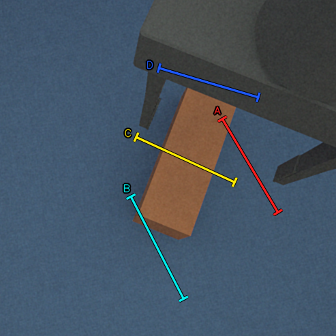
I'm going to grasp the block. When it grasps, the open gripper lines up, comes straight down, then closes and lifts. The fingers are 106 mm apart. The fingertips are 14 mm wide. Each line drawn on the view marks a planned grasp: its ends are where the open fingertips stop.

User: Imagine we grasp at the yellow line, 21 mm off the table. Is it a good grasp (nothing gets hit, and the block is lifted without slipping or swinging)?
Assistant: Yes.
